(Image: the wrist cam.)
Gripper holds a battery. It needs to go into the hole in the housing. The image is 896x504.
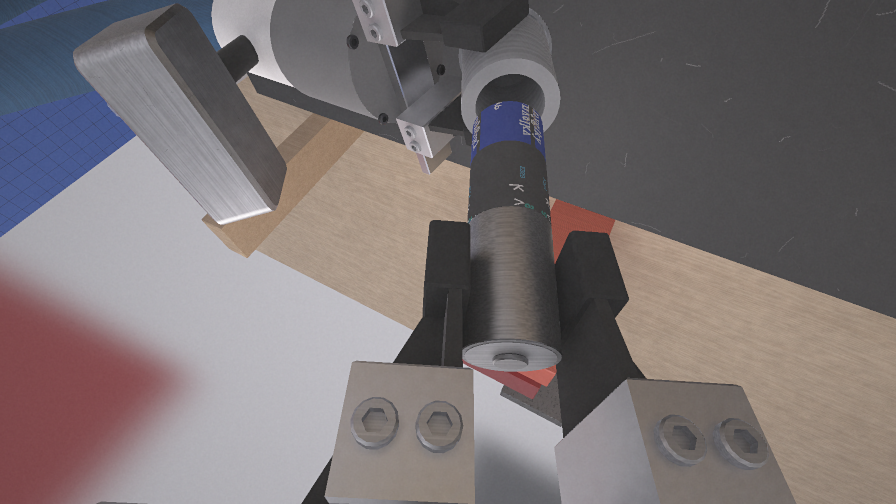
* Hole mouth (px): (509, 107)
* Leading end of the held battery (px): (507, 130)
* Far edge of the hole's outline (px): (512, 135)
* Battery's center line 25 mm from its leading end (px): (508, 192)
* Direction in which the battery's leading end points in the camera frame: [0.07, -0.84, 0.53]
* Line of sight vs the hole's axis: 33.1°
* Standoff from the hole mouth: 16.8 mm
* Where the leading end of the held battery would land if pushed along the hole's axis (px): (504, 98)
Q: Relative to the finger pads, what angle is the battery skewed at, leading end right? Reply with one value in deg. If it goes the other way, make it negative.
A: 1.7
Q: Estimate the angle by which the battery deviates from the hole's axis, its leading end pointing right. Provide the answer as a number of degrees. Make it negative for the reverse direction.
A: 2.9
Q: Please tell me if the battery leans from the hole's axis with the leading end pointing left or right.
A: Right
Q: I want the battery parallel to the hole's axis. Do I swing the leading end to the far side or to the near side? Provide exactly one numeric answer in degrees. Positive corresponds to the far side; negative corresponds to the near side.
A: 4.0
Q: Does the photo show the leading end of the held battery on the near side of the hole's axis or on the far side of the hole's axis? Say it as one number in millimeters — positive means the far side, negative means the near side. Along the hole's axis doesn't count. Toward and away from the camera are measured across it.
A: -3.3
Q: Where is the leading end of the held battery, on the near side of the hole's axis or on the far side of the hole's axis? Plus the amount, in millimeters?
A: 3.3 mm to the near side
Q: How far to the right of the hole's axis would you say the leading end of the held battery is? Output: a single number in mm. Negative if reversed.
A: -1.5
